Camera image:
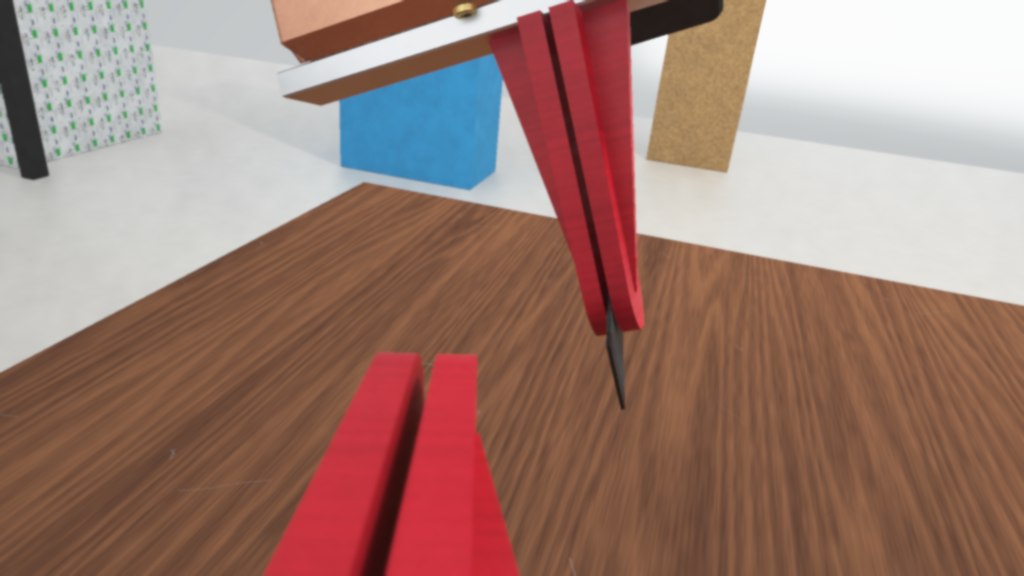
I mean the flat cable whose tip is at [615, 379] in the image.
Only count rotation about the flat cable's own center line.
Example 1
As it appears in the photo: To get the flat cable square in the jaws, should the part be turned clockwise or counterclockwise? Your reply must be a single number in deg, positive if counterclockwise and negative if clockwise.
5

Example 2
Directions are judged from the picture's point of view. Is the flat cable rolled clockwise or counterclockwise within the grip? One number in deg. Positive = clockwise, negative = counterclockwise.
5

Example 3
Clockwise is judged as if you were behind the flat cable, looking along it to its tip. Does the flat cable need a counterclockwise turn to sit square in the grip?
No
